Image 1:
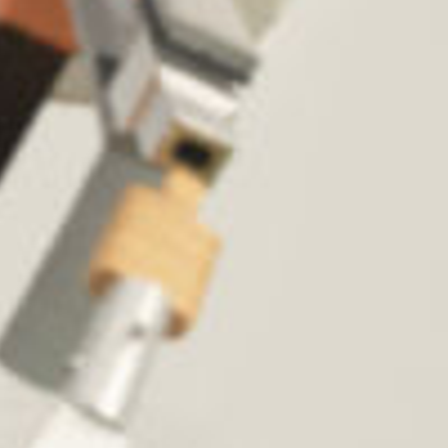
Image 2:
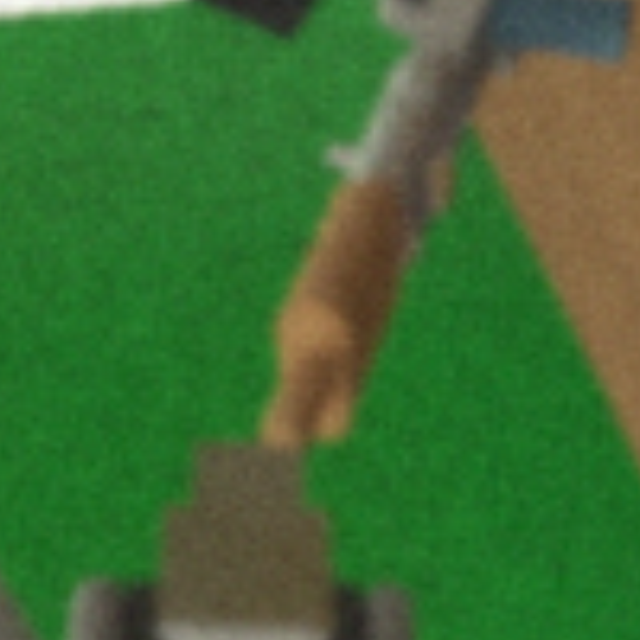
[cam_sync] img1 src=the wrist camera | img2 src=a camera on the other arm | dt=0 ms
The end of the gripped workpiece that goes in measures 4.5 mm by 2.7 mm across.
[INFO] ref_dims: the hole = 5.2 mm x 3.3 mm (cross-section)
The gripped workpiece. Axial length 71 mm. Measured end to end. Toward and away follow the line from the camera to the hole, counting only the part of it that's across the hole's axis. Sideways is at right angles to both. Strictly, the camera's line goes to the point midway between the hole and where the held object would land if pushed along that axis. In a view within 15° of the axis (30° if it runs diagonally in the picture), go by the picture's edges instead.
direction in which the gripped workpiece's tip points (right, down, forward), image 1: [0.34, -0.52, 0.78]
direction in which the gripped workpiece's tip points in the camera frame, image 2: [-0.34, 0.55, -0.76]

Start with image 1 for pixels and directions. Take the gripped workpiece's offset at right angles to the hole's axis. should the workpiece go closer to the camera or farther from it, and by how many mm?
closer to the camera, 0.9 mm

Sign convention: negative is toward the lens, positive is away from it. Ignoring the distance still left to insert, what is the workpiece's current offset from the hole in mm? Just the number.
0.9
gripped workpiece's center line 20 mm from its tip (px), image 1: (143, 290)
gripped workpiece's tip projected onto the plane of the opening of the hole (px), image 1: (179, 166)
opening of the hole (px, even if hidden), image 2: (248, 496)
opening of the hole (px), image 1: (193, 154)
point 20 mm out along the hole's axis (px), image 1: (221, 235)

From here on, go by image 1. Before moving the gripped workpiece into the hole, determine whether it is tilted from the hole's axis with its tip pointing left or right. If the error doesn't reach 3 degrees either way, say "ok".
right

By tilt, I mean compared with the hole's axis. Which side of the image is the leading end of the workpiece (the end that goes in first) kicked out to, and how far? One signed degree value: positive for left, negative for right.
-22°
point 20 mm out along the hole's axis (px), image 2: (252, 345)
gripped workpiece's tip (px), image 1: (185, 184)

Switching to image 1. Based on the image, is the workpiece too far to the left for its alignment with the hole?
Yes

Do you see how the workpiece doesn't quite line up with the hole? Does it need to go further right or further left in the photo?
It needs to go further right.
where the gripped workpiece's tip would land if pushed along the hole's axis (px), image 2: (280, 489)
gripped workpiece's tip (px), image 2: (280, 451)
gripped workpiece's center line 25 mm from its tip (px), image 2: (381, 217)

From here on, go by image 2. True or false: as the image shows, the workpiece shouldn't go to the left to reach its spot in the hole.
False

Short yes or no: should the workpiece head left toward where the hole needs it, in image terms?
Yes
